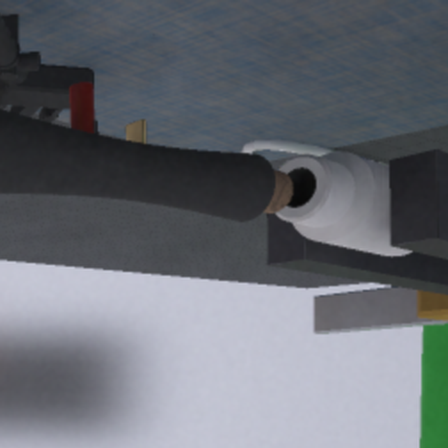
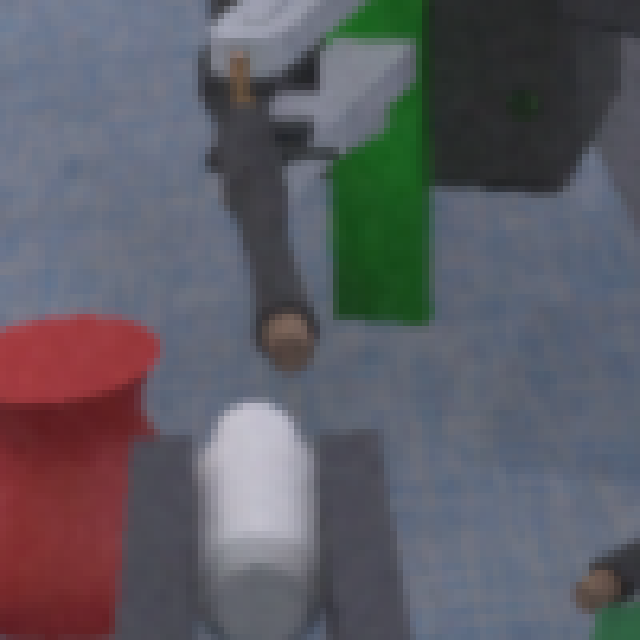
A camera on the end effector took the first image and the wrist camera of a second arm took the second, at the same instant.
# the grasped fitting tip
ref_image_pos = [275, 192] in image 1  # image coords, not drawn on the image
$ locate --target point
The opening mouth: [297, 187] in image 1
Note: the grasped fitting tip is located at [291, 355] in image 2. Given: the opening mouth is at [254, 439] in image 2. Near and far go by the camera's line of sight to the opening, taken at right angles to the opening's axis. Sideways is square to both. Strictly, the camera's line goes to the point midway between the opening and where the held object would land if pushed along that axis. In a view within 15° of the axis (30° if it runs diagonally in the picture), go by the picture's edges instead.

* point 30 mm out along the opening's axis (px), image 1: [132, 140]
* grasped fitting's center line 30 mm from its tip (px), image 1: [63, 161]
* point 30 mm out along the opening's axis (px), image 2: [250, 308]
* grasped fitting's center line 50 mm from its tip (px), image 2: [250, 162]
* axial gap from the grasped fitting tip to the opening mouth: 11.6 mm
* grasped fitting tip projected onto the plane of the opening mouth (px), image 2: [295, 408]
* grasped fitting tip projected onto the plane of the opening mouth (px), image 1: [329, 206]

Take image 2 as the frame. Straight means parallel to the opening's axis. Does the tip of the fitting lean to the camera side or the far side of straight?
It leans to the far side, by 2.6°.

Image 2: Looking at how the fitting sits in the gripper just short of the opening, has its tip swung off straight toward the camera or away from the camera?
Its tip has swung 2.6° away from the camera.

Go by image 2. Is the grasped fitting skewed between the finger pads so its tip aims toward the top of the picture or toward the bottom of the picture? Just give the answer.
down

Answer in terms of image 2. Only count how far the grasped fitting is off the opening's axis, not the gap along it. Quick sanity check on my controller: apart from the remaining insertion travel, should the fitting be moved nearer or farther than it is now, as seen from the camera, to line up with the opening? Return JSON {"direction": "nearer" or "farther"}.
{"direction": "farther"}

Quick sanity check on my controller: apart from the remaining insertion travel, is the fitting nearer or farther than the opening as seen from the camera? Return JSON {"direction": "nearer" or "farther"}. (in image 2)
{"direction": "nearer"}
